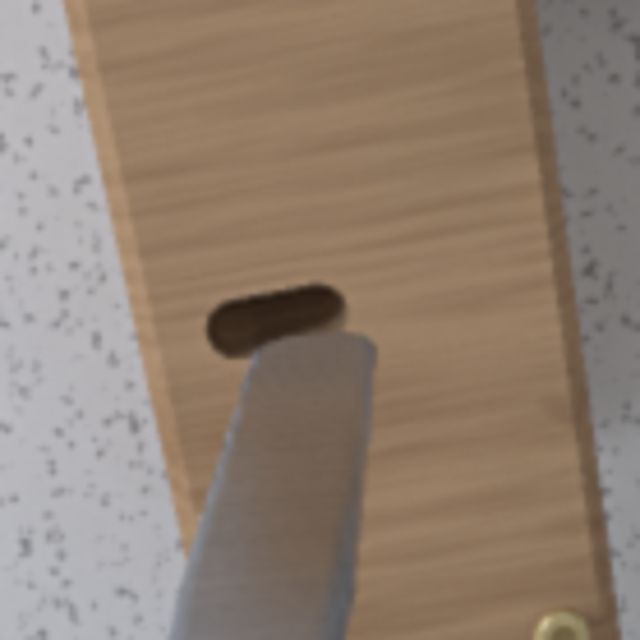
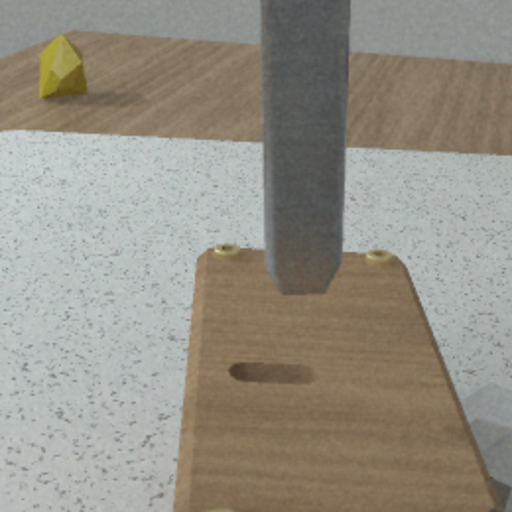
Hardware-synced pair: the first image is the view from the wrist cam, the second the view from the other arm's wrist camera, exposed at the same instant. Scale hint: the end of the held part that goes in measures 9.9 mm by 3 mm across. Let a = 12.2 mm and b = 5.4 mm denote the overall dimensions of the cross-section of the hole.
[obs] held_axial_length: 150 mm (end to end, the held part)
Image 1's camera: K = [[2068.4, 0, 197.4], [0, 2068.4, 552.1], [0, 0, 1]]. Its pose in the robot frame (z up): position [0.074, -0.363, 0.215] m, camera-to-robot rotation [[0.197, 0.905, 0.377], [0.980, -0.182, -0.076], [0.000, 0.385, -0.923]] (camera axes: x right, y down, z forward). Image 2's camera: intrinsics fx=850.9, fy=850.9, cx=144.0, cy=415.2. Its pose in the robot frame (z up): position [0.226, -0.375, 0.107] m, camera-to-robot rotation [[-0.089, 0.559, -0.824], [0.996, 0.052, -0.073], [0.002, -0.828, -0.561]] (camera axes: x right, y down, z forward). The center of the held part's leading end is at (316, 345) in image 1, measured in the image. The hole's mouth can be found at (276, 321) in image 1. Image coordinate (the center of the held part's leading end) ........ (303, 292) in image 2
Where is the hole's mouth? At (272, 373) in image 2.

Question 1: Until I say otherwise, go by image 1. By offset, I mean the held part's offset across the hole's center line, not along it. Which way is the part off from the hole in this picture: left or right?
right
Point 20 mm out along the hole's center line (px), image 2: (286, 236)
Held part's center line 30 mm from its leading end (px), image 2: (304, 46)

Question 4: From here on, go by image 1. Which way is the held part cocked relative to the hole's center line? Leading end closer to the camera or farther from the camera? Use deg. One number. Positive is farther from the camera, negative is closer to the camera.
+3

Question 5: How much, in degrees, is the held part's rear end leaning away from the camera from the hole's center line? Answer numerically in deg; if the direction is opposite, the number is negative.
-3

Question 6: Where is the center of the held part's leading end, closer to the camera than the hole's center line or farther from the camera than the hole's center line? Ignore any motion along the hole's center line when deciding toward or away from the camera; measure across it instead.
Closer

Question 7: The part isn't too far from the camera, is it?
No, it isn't.
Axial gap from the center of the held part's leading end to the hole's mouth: 12.0 mm
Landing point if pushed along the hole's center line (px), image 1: (309, 303)
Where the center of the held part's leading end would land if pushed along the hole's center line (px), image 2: (293, 370)

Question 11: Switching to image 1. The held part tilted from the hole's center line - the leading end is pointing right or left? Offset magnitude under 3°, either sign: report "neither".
Right

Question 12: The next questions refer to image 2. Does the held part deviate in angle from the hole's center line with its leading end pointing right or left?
Right

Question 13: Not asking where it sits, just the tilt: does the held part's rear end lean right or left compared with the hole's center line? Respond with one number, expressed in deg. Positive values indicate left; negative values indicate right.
+6
